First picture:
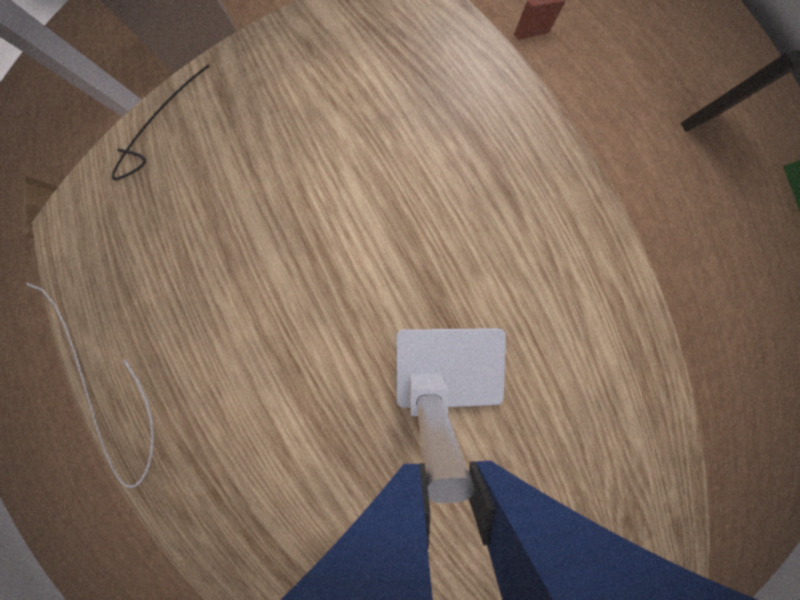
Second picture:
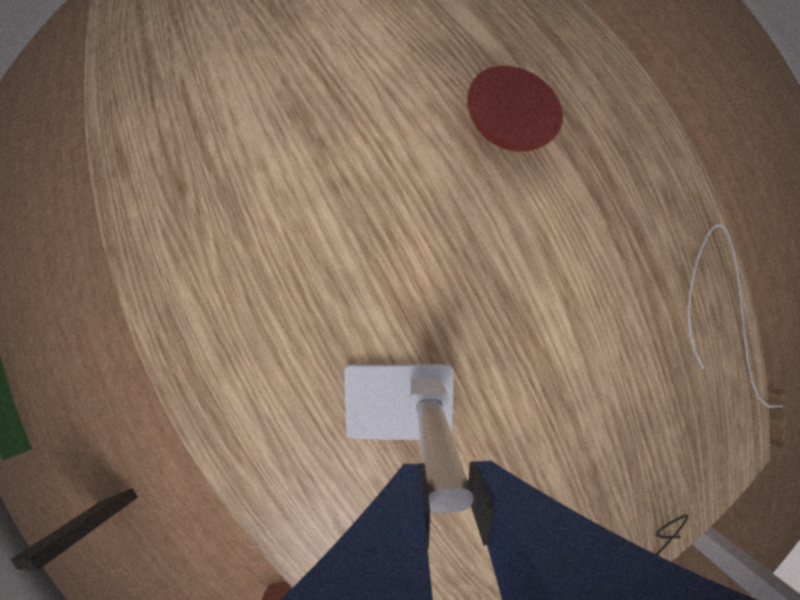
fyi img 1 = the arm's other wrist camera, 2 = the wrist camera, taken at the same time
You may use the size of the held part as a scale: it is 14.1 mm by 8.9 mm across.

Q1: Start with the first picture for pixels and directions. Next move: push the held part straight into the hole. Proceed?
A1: Yes. It's lined up and straight, so slide it straight in.
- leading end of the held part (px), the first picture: (429, 402)
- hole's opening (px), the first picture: (429, 402)
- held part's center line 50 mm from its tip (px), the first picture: (437, 437)
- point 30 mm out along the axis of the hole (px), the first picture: (433, 421)
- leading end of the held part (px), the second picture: (429, 407)
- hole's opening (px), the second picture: (429, 407)
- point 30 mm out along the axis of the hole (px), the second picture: (434, 426)
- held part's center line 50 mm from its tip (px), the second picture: (437, 444)
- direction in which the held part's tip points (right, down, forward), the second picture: [0.02, 0.00, 1.00]
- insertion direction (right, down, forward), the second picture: [0.02, 0.00, 1.00]
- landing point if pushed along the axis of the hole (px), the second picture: (429, 407)
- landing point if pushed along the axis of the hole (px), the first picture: (429, 402)
